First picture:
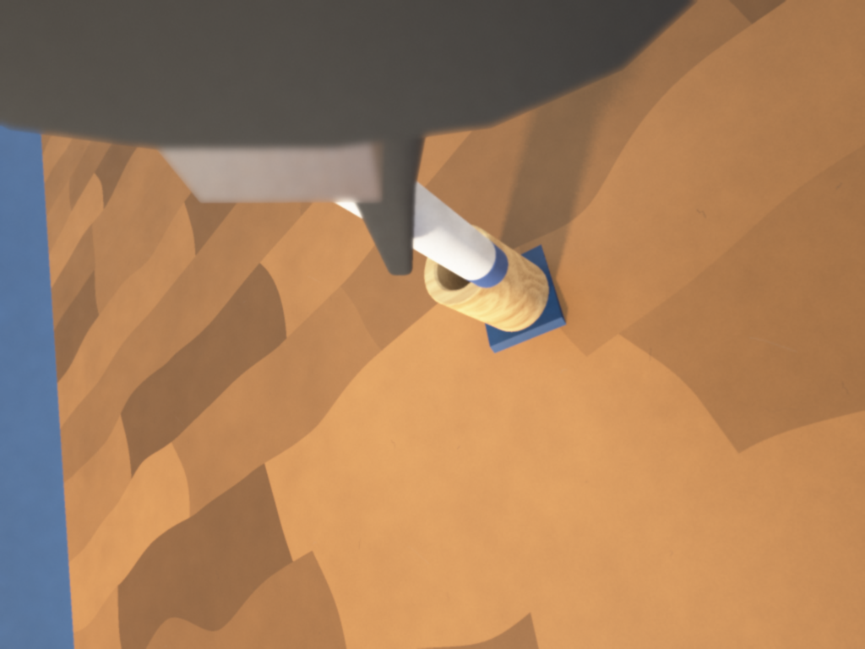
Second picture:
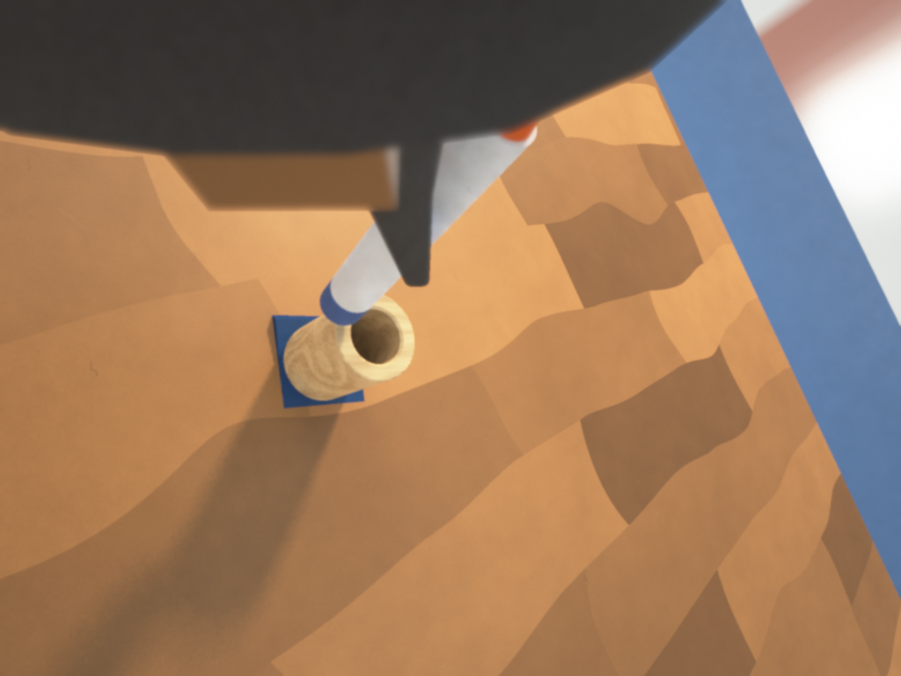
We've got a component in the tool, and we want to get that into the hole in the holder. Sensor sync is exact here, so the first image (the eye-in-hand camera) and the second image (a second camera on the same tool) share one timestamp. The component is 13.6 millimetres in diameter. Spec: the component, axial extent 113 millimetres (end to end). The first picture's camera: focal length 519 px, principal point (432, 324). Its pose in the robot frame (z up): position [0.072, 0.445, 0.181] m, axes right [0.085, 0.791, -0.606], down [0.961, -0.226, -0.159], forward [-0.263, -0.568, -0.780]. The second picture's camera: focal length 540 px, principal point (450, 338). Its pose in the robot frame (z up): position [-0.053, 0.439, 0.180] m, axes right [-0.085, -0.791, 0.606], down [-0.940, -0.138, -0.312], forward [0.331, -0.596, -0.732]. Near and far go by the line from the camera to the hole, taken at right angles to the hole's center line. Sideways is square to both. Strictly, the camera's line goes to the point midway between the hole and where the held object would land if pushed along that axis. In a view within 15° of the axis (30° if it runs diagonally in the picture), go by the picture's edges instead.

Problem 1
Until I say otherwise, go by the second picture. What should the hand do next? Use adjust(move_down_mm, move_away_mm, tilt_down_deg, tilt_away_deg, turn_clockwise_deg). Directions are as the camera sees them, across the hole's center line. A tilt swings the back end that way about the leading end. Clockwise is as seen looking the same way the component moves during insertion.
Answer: adjust(13.4, 8.1, 9, 4, 0)
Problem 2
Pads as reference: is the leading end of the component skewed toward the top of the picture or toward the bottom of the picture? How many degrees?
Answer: down, 4.5 deg
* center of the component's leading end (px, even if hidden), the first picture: (489, 267)
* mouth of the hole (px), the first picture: (456, 264)
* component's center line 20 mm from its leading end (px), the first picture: (461, 248)
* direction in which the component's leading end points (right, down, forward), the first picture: [0.49, 0.18, 0.85]
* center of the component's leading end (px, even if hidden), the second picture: (340, 305)
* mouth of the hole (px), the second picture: (377, 335)
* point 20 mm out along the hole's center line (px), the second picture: (413, 319)
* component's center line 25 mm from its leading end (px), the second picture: (371, 269)
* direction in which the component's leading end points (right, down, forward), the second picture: [-0.49, 0.34, 0.80]
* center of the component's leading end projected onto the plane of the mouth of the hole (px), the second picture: (337, 307)
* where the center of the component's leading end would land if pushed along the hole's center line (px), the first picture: (493, 270)
